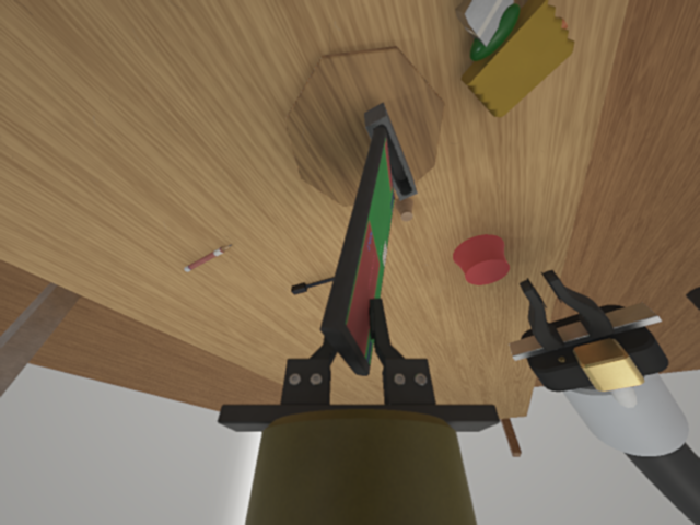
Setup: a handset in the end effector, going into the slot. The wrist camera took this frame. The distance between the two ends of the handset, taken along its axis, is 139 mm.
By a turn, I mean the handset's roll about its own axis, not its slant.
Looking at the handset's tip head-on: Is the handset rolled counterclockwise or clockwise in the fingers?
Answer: clockwise
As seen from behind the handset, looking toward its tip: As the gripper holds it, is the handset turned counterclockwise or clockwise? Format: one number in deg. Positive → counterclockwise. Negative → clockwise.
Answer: 13
